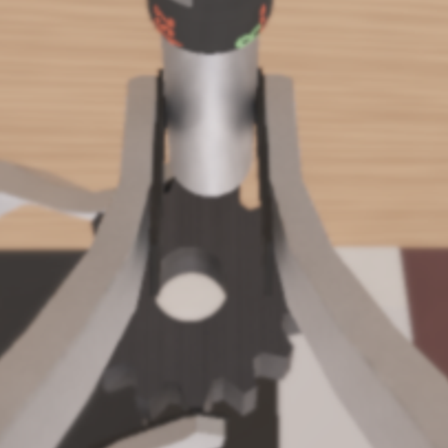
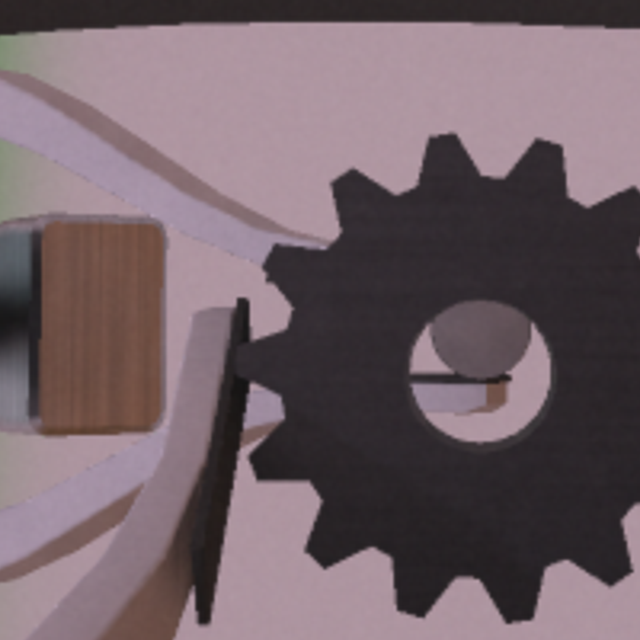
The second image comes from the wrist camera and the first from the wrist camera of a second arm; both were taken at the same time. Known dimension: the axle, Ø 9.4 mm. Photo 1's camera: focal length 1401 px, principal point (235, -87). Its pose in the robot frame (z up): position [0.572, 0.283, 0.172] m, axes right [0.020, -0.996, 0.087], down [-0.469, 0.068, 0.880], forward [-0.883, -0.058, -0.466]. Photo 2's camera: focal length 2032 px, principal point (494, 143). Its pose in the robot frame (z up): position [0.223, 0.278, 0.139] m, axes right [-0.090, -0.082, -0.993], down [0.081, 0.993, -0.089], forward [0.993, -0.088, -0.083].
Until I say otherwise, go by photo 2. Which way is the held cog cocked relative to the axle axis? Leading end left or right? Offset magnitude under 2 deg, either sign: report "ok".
ok

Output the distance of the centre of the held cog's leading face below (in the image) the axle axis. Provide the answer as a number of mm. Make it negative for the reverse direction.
3.0

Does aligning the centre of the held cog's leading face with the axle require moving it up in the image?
Yes
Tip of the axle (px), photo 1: (210, 155)
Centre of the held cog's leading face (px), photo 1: (190, 282)
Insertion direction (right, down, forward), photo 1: [0.01, -0.54, -0.84]
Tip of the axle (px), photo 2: (481, 329)
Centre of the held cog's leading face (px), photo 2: (480, 371)
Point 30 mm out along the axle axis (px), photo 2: (481, 330)
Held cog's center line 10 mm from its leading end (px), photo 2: (480, 375)
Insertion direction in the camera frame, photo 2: [-0.01, 0.09, 1.00]
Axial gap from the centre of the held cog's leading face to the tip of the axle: 44.7 mm
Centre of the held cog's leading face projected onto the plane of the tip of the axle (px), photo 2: (480, 360)
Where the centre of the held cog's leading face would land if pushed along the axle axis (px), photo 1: (184, 156)
